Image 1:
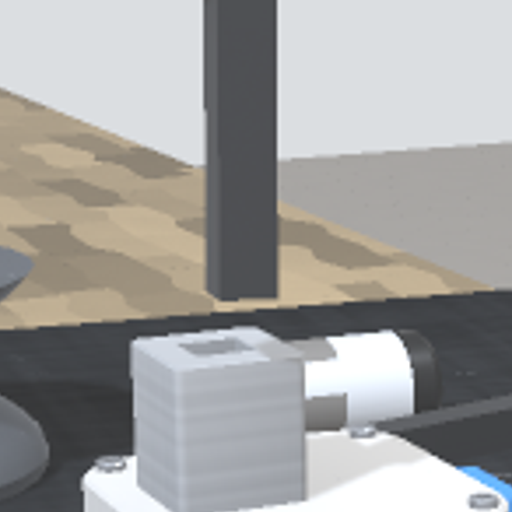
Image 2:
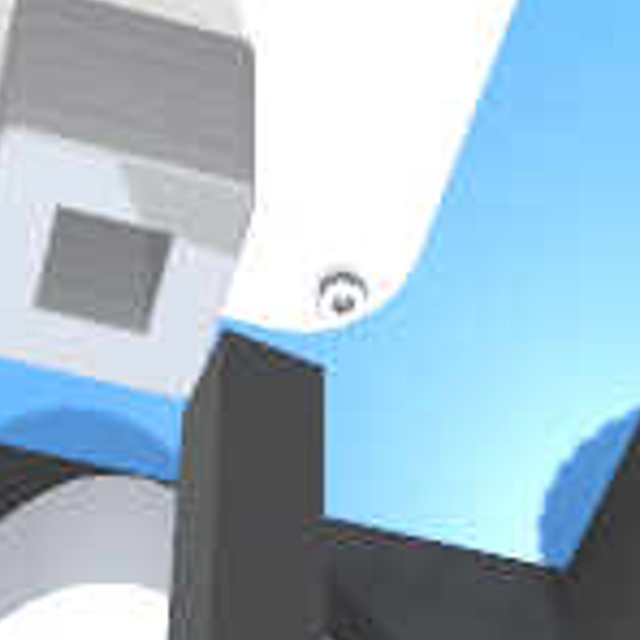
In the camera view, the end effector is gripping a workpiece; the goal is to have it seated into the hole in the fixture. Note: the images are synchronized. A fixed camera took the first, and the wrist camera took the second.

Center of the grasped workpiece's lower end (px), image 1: x=241, y=295
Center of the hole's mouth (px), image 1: x=216, y=346
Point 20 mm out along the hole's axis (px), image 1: x=211, y=209
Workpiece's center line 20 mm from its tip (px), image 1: x=240, y=151
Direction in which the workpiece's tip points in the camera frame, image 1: [-0.02, 0.97, 0.23]
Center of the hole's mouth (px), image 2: x=102, y=272
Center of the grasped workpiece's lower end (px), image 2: x=252, y=390
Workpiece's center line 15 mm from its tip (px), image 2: x=248, y=508
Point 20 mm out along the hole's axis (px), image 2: x=91, y=430
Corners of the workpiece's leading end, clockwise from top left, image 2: x=223, y=326, x=323, y=366, x=279, y=451, x=181, y=414
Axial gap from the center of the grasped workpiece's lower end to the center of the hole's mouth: 9.9 mm
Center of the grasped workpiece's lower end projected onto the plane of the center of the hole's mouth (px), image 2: x=251, y=315
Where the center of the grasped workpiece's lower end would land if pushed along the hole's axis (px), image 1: x=243, y=364

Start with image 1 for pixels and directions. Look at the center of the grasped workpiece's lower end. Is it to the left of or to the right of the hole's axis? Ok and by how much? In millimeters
3.8 mm right

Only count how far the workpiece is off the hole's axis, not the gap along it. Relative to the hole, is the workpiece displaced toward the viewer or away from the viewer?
Toward the viewer

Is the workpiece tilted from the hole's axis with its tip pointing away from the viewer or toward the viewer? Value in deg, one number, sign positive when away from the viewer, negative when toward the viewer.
-2.5

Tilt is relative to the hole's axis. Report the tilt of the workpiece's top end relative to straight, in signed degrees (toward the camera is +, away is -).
-2.5°

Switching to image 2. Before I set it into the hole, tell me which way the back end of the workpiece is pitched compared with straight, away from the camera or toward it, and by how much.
Toward the camera by 2.6°

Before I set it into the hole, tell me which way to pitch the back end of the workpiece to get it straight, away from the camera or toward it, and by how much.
Away from the camera by 2.6°

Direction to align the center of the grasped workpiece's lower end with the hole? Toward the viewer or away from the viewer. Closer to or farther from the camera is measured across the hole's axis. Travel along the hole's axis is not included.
Toward

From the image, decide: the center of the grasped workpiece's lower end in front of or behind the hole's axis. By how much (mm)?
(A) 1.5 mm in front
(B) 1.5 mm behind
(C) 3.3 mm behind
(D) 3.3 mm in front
C
